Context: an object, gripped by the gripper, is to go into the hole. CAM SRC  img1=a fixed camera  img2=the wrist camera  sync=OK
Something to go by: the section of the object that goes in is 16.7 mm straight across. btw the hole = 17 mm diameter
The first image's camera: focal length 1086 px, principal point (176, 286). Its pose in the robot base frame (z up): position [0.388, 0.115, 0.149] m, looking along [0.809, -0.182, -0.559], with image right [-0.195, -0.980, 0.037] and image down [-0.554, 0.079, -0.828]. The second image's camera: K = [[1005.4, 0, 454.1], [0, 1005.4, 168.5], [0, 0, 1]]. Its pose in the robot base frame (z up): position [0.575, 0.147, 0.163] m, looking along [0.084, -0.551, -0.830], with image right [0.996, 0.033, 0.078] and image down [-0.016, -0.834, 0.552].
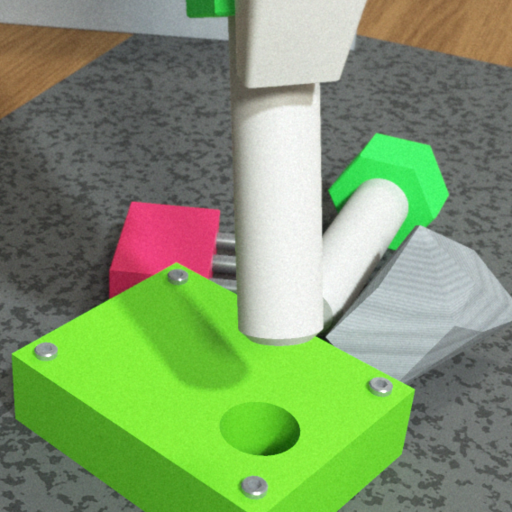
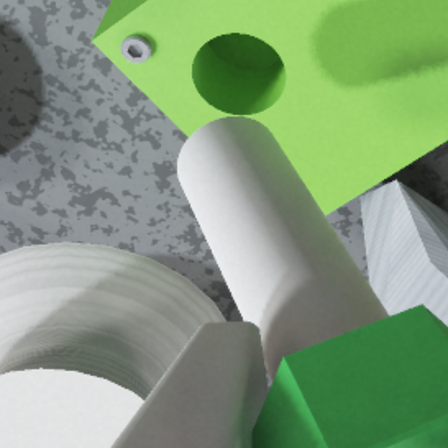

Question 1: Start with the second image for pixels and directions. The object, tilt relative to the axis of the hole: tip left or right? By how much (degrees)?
21 degrees left

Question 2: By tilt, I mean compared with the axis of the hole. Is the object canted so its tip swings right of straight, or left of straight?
Left

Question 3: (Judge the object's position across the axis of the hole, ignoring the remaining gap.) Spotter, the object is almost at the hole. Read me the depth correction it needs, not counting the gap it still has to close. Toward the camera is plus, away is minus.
+2.3 mm

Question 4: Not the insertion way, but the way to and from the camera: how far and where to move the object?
2.3 mm closer to the camera
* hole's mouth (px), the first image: (259, 428)
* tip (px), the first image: (280, 337)
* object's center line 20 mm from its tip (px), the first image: (278, 237)
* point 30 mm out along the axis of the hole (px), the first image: (272, 310)
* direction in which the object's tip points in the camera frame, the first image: [0.04, 0.97, 0.22]
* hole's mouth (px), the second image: (239, 75)
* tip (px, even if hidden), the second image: (225, 155)
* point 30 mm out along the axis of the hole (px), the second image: (220, 165)
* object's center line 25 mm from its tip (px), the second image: (272, 240)
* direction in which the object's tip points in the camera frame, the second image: [-0.44, -0.50, 0.74]
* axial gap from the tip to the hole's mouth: 23.5 mm
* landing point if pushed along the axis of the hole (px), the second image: (239, 86)
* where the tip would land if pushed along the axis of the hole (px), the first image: (270, 427)
